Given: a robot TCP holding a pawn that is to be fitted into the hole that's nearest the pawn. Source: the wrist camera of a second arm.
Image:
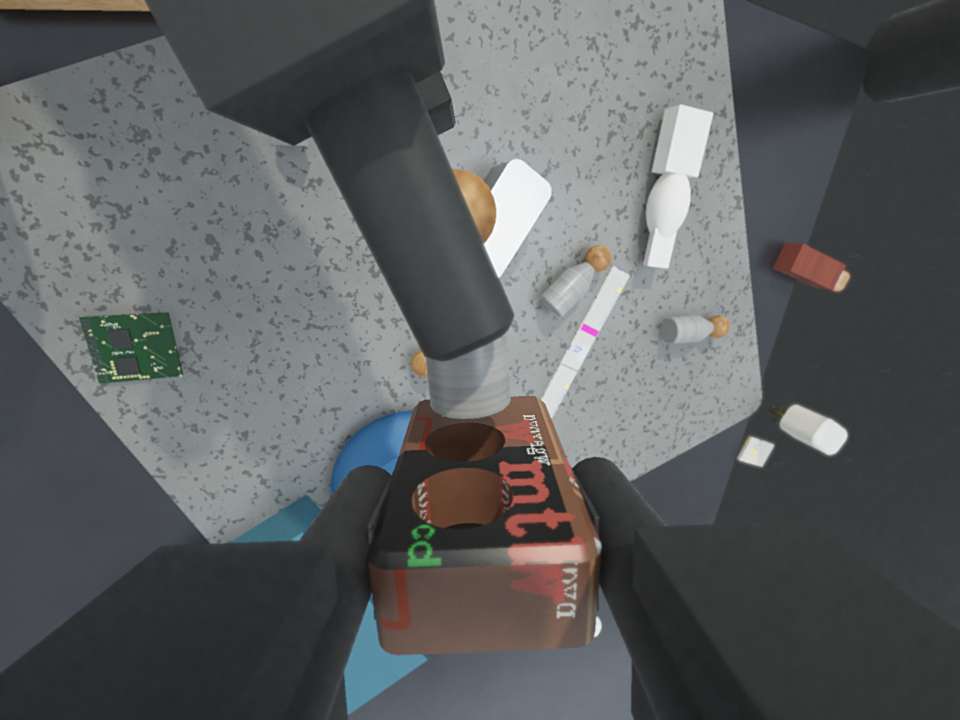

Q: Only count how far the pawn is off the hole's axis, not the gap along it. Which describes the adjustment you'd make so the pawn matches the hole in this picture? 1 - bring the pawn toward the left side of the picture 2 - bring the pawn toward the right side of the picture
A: 1
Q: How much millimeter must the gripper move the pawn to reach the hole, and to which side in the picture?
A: 1.7 mm to the left
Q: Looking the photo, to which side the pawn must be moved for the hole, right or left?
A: Left
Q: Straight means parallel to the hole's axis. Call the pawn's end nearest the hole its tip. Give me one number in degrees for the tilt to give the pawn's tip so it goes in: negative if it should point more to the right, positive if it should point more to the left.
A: +2°
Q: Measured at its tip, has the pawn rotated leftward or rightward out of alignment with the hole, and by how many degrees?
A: Rightward, 2°
